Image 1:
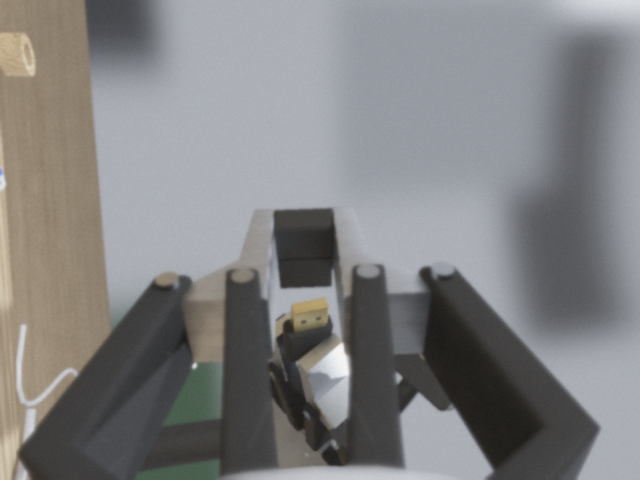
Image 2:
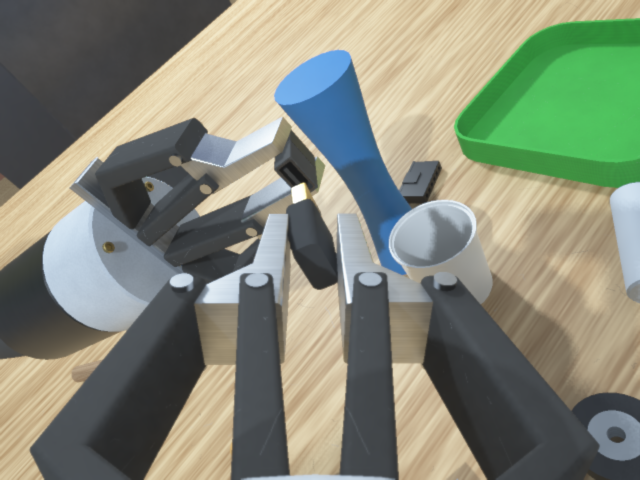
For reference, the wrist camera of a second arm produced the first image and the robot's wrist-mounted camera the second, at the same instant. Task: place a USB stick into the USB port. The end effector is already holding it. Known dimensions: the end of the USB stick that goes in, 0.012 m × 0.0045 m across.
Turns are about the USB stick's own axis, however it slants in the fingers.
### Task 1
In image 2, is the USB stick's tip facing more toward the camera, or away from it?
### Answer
away
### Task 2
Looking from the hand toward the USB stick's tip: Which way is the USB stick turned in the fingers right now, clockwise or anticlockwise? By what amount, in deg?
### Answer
24° anticlockwise
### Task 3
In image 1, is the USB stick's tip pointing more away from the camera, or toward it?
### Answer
toward
